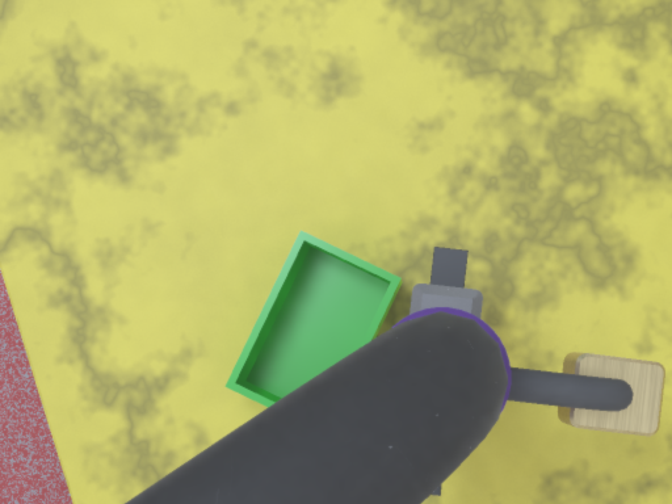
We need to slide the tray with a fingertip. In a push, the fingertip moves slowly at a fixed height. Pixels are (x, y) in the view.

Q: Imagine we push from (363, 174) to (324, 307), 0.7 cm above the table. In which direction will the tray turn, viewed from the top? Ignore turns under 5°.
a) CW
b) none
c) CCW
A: b
